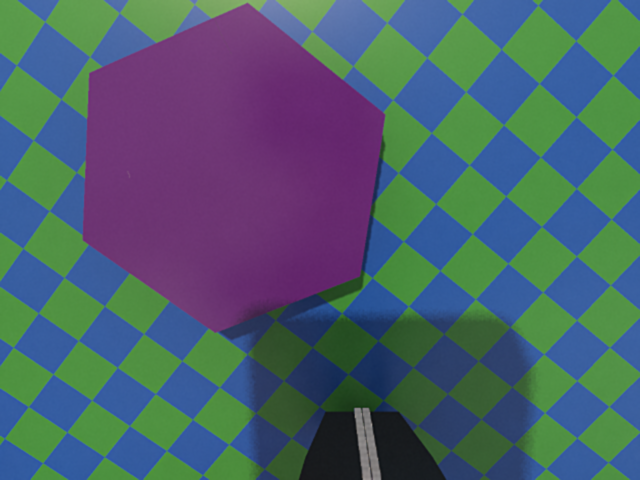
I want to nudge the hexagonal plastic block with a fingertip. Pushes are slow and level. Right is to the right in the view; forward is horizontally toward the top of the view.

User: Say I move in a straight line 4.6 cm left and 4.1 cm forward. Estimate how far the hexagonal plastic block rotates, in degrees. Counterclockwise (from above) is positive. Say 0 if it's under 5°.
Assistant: -35

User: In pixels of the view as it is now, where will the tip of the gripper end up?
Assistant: (151, 258)

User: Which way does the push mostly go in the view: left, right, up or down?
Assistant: left

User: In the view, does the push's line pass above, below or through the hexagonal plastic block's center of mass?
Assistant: Below it
